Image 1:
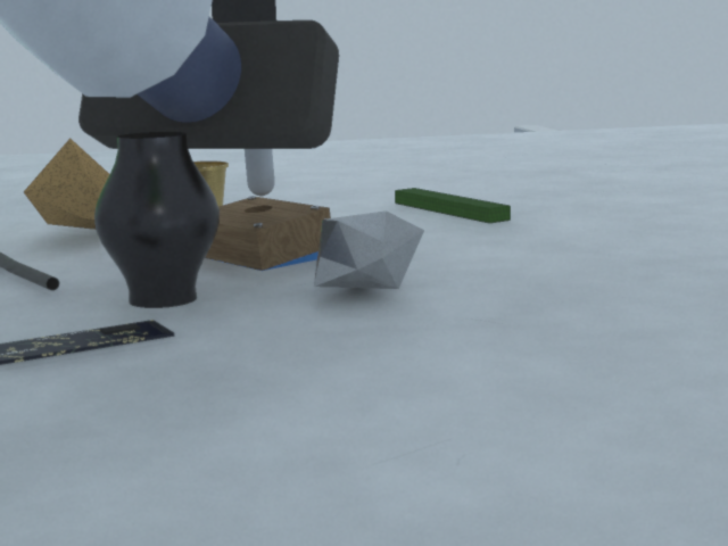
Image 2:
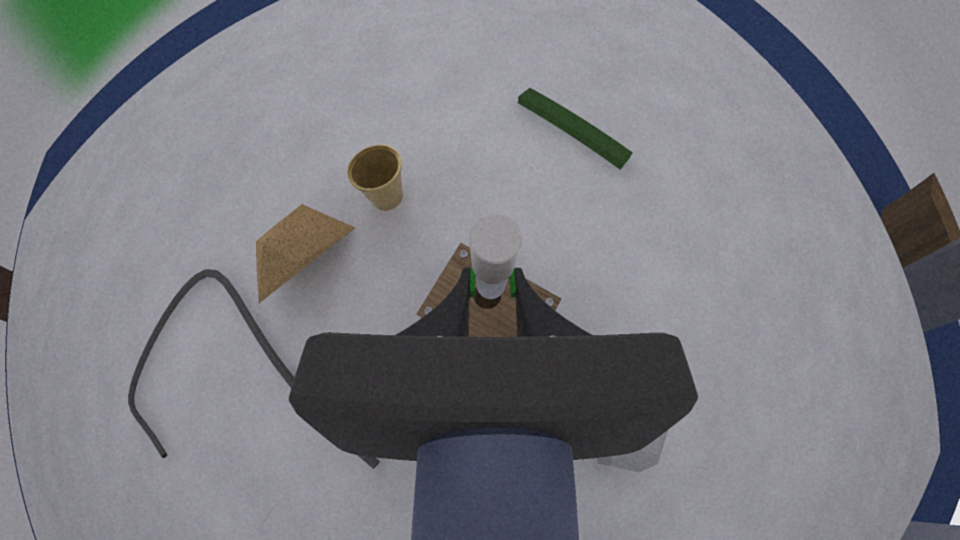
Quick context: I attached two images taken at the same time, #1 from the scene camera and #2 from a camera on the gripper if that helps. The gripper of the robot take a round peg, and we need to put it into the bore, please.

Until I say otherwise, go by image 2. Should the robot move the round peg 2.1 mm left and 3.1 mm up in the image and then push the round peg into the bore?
Not yet. That move goes the wrong way. Tilt the round peg's rear end 3° left, pivoting on its tip. Shift the round peg 2.1 mm left and 3.1 mm down in the image. Then push it straight in.
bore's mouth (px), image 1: (258, 209)
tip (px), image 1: (262, 195)
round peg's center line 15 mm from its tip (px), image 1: (259, 168)
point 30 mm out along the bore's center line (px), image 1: (250, 155)
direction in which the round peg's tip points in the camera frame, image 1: [0.06, 0.95, 0.30]
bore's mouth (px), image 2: (487, 295)
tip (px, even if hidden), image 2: (490, 287)
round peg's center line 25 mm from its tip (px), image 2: (491, 276)
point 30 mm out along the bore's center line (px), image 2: (484, 284)
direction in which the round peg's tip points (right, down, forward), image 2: [0.02, 0.23, 0.97]
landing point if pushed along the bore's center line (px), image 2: (490, 289)
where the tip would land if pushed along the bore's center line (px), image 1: (263, 207)
